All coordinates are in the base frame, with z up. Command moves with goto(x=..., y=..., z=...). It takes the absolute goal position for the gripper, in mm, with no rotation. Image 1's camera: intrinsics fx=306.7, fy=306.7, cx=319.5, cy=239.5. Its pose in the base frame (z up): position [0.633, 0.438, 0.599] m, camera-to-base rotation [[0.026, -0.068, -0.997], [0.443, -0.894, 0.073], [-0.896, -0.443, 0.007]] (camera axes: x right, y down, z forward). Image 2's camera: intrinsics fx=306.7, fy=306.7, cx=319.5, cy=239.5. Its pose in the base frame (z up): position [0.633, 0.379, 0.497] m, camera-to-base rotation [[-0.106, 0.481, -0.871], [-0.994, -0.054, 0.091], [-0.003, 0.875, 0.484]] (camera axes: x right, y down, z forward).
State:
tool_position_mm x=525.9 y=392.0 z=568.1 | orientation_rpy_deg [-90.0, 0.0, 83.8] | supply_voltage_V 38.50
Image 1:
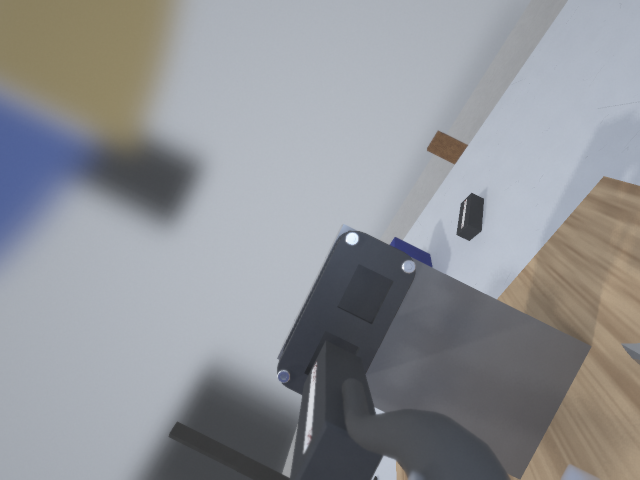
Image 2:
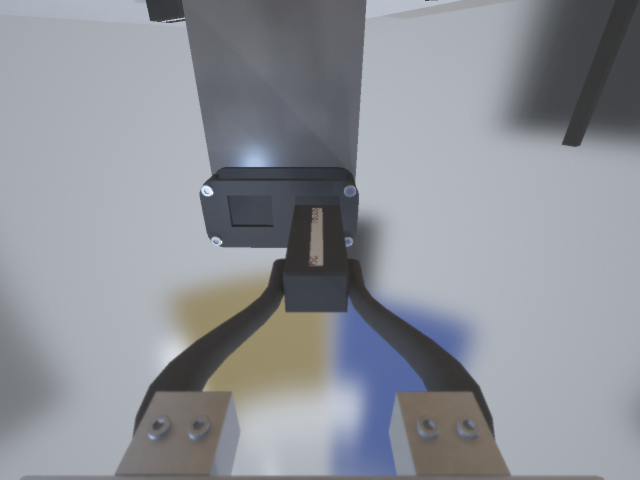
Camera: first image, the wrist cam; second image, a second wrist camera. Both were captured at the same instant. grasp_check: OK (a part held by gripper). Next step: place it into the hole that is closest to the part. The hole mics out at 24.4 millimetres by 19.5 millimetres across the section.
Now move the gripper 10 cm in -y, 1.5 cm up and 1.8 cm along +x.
goto(x=543.9, y=292.0, z=583.1)

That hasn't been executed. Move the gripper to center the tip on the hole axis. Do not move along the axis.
goto(x=525.9, y=392.0, z=568.1)

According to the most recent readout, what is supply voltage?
38.50 V
